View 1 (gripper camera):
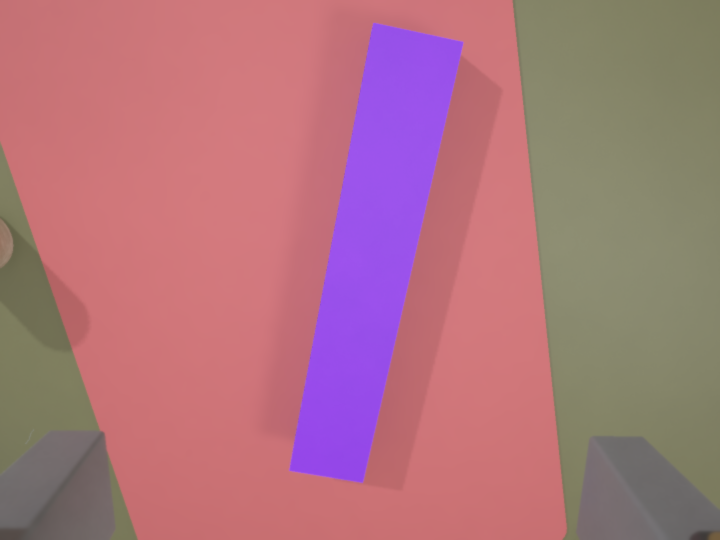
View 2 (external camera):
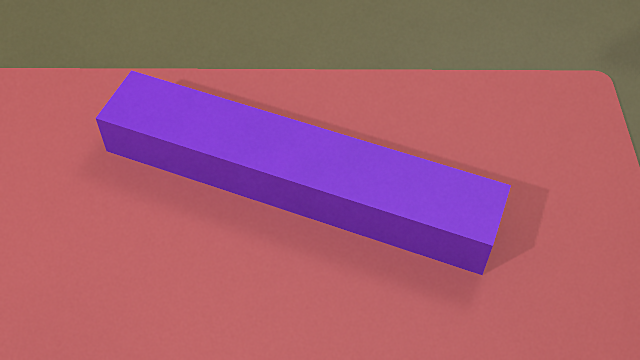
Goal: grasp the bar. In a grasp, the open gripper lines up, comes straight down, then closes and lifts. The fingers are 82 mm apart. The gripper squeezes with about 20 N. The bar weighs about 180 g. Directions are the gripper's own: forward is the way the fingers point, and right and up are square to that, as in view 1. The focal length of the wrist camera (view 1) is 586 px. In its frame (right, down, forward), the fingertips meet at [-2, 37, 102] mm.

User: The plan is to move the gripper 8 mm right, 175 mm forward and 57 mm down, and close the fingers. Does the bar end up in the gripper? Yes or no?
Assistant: Yes

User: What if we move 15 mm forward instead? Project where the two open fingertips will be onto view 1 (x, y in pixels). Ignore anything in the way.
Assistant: [140, 435] and [554, 439]

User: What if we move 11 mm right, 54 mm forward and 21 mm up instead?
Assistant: [233, 277] and [556, 282]

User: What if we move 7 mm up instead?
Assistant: [105, 446] and [586, 451]

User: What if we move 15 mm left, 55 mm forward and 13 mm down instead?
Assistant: [140, 396] and [443, 399]

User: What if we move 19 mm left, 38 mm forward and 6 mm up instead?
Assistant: [89, 356] and [442, 361]

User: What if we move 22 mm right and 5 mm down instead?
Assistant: [241, 510] and [703, 513]
